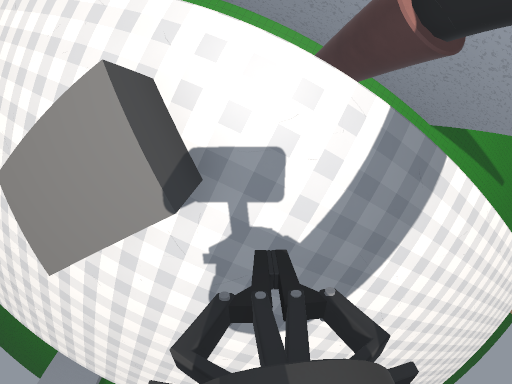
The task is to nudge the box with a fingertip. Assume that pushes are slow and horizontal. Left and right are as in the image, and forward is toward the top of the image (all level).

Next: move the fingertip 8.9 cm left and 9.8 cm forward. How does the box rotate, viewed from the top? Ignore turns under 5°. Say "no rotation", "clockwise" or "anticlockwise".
anticlockwise

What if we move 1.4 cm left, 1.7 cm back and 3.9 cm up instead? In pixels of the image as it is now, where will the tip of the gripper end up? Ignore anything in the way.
(246, 326)

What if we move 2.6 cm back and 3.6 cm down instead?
(266, 261)
